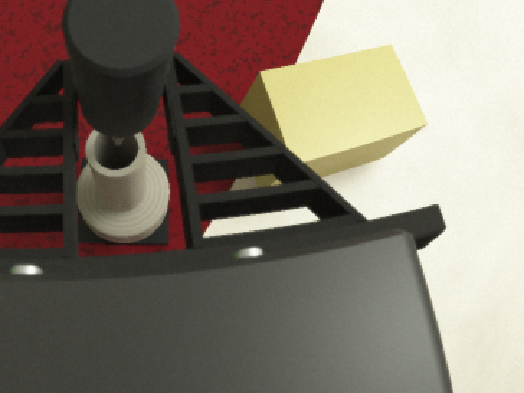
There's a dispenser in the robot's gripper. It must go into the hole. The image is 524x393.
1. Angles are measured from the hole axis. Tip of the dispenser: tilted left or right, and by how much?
Left by 2°
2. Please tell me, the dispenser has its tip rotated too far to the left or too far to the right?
Too far to the left.
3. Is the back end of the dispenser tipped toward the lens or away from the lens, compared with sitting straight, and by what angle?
Toward the lens, 9°
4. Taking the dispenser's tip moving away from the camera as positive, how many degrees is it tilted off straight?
9°
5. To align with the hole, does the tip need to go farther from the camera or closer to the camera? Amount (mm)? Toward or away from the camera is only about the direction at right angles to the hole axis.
closer, 1 mm
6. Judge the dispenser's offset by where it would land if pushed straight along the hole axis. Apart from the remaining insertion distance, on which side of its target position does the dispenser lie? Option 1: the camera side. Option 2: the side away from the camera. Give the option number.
2
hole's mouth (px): (115, 148)
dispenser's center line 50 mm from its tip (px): (119, 99)
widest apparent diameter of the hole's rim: 46 px
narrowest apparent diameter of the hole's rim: 43 px
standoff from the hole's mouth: 2 mm
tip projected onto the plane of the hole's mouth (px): (118, 145)
